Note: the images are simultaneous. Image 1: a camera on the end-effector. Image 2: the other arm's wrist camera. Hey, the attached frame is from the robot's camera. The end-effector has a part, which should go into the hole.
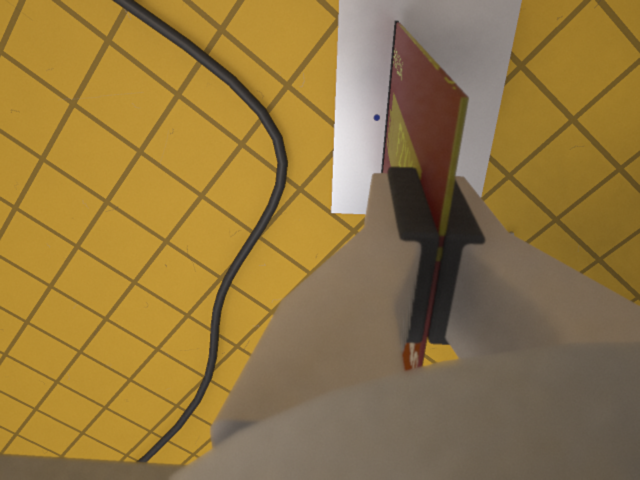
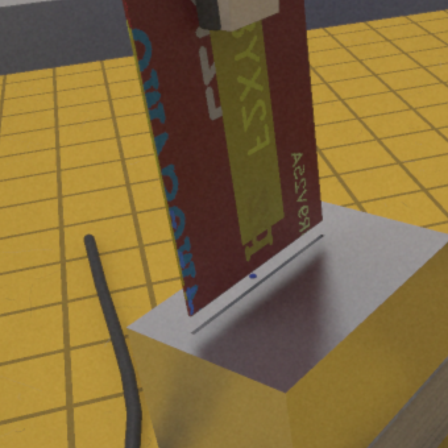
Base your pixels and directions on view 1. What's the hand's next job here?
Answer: It's lined up and straight, so push it straight in.
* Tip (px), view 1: (389, 121)
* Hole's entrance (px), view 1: (388, 117)
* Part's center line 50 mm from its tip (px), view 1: (406, 188)
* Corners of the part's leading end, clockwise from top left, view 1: (396, 28), (399, 28), (383, 199), (380, 199)
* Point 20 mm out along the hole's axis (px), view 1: (393, 138)
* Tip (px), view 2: (261, 264)
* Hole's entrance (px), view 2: (263, 280)
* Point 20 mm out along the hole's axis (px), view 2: (253, 212)
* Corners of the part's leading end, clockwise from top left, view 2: (192, 313), (317, 222), (320, 223), (195, 314)
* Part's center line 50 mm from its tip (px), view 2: (234, 73)
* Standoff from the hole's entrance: 4.6 mm
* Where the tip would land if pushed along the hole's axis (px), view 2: (263, 279)
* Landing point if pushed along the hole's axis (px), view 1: (388, 117)
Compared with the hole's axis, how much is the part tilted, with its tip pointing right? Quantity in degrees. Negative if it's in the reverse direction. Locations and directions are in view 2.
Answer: 0
